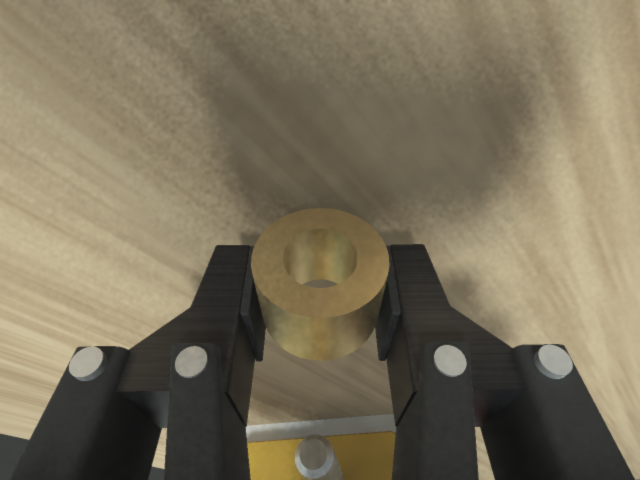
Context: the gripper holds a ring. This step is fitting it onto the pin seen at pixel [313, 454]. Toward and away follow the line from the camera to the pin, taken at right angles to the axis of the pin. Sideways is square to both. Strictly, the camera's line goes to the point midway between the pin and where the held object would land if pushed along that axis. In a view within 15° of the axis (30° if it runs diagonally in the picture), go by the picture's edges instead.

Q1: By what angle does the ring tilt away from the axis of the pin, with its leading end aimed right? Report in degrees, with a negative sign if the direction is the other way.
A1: -6
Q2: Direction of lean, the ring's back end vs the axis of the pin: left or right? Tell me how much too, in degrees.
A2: Right, 6 degrees
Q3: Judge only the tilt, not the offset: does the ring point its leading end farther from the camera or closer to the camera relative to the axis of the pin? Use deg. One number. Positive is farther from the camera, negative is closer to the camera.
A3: 6
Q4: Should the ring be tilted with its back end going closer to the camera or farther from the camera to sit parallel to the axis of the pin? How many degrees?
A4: Farther, 6 degrees
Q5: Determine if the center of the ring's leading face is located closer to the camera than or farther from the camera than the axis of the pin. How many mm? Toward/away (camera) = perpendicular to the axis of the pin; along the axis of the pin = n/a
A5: Farther, 7 mm
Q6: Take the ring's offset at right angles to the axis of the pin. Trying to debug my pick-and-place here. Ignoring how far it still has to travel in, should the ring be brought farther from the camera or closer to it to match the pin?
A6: Closer
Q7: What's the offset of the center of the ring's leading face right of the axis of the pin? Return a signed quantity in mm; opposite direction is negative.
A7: 14
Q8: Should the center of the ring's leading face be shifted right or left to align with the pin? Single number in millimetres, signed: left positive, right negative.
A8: 14
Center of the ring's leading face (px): x=320, y=305
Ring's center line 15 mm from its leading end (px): x=320, y=261
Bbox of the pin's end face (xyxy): [299, 438, 327, 470]
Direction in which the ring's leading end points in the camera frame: [0.00, 0.65, 0.76]
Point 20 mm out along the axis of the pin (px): x=302, y=433
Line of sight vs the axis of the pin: 17 degrees
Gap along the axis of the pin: 64 mm
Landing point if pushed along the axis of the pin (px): x=346, y=415
